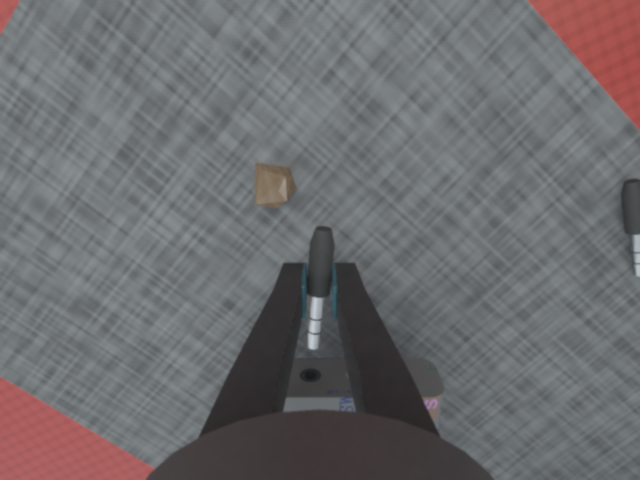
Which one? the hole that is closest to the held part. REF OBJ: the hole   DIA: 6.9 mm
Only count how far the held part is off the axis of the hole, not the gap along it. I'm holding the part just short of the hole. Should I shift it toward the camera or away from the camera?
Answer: I should shift it away from the camera.
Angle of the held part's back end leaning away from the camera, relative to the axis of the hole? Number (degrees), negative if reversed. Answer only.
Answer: 0
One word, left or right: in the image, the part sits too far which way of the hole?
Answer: right
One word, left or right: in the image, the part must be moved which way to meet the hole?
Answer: left
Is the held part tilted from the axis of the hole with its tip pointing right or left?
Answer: Left
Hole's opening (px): (310, 375)
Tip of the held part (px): (313, 347)
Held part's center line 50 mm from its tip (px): (321, 252)
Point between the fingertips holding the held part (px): (319, 277)
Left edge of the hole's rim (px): (303, 375)
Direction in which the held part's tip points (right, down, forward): [-0.08, 0.94, 0.34]
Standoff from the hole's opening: 18.8 mm
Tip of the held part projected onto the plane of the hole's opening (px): (313, 379)
